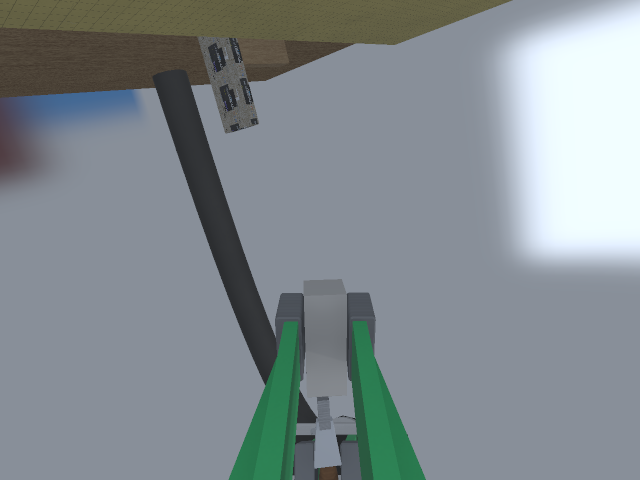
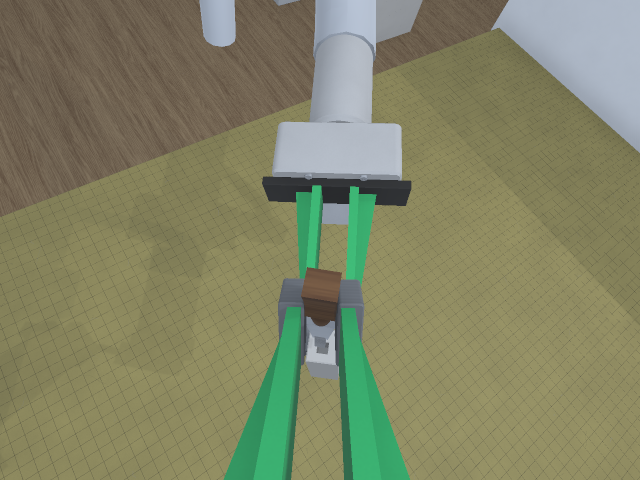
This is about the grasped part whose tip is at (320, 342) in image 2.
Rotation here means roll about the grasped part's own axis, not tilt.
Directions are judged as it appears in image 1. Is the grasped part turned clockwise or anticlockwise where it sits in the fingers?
anticlockwise

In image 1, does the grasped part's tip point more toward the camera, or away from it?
toward
